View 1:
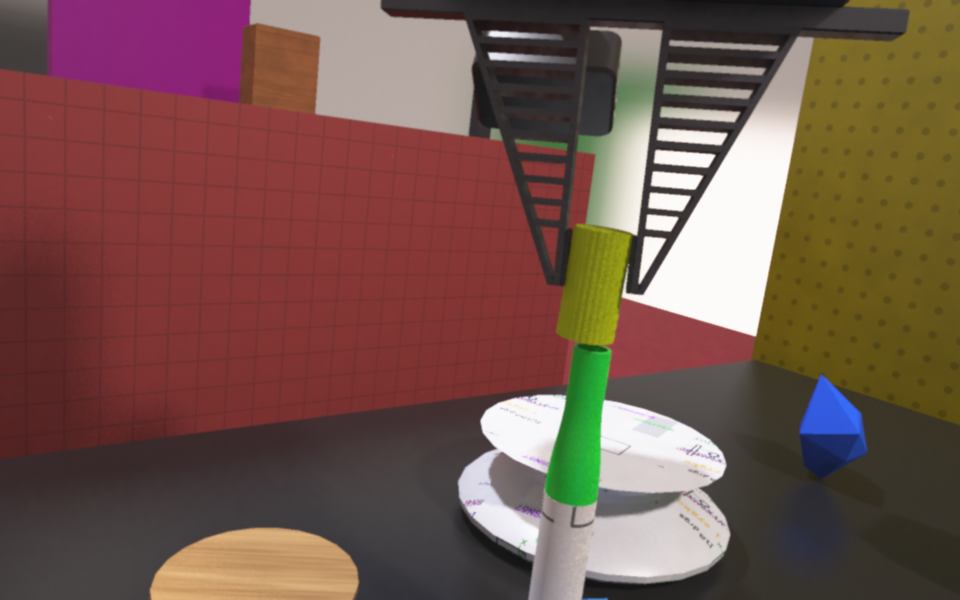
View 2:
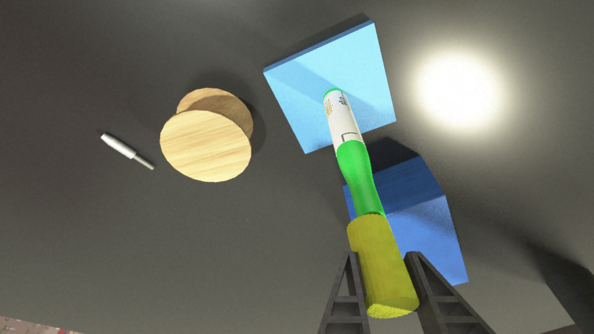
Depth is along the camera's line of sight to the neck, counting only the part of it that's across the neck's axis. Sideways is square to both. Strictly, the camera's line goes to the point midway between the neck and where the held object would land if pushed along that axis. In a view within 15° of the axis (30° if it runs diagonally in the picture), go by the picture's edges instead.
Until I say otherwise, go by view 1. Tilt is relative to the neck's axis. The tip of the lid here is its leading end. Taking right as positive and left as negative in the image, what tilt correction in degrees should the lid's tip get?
2°
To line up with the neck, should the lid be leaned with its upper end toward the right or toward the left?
Its upper end should be leaned toward the left.
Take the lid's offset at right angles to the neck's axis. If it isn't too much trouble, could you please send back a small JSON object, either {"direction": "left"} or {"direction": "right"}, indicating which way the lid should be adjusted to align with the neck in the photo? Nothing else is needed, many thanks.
{"direction": "right"}
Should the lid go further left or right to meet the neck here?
right
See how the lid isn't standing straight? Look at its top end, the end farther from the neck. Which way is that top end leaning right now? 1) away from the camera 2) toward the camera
2
